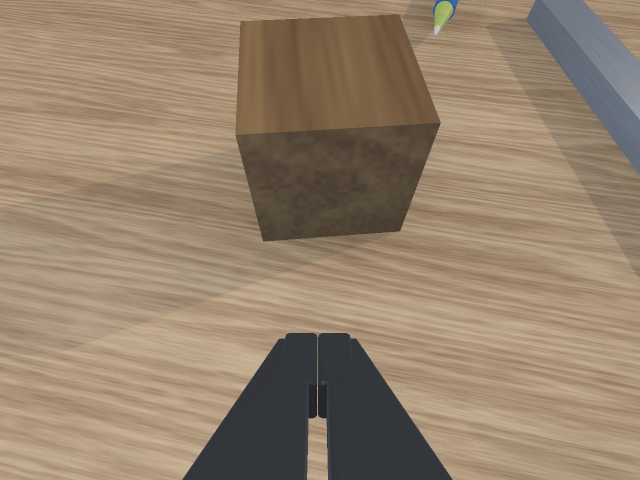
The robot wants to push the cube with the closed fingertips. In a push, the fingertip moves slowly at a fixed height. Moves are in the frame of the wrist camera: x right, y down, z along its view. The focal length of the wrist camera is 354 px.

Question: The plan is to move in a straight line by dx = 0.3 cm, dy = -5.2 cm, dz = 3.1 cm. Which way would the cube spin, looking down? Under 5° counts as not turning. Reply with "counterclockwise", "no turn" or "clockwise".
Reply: no turn
